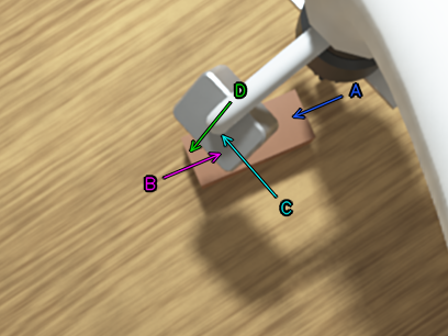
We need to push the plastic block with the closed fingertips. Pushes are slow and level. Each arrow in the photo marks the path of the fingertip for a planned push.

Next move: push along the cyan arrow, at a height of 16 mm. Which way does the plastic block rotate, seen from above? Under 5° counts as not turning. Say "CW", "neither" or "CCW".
CW
